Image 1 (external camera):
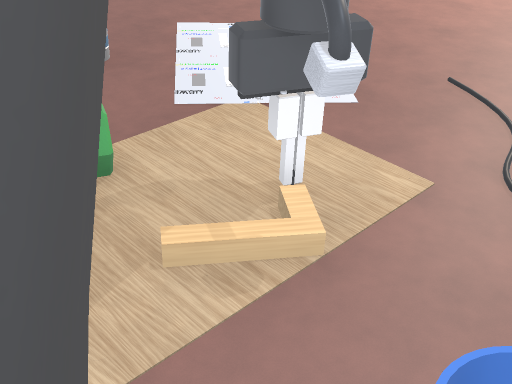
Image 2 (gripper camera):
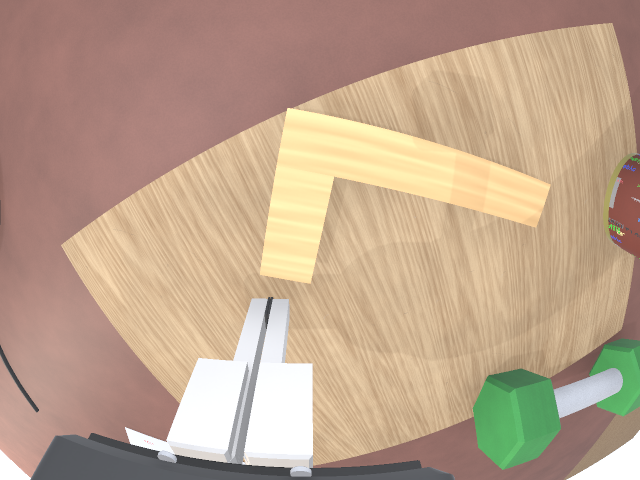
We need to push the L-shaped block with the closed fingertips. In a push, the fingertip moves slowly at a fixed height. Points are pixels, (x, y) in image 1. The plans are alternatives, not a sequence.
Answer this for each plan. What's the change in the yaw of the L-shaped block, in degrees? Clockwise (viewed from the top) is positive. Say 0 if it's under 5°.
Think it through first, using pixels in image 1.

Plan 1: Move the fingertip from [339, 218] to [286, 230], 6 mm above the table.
Center of mass: [258, 232]
The line of the push goes through the center of mass.
That leaves almost no lever to turn it.
Answer: 0

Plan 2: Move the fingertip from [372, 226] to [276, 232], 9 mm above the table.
Center of mass: [258, 232]
The line of the push goes through the center of mass.
That leaves almost no lever to turn it.
Answer: 0
